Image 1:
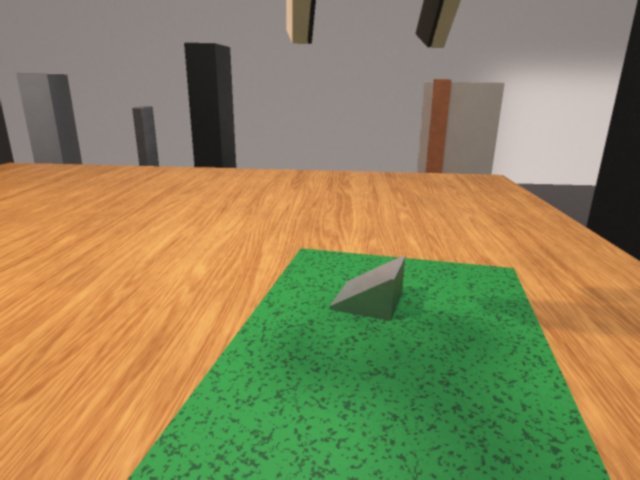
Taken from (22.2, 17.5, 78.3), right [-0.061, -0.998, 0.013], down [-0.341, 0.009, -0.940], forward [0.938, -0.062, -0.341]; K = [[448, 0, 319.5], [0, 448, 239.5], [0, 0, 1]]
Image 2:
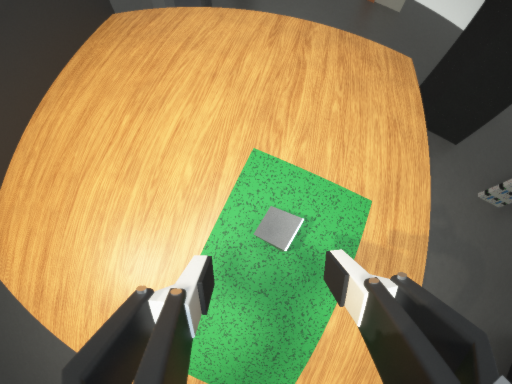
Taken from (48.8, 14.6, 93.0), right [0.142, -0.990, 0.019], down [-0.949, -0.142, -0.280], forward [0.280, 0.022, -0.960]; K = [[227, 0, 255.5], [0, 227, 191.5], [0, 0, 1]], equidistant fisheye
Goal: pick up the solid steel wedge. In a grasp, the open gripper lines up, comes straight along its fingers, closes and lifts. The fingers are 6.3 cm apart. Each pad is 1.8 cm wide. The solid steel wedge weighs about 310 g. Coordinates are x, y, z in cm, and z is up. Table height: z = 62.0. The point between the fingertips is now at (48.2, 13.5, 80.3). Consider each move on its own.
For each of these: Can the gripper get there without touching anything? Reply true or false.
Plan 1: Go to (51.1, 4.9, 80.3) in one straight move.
true
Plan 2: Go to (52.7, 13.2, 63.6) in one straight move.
false
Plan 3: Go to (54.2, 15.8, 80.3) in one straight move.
true
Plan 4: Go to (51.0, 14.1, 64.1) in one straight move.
false
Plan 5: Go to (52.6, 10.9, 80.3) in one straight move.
true
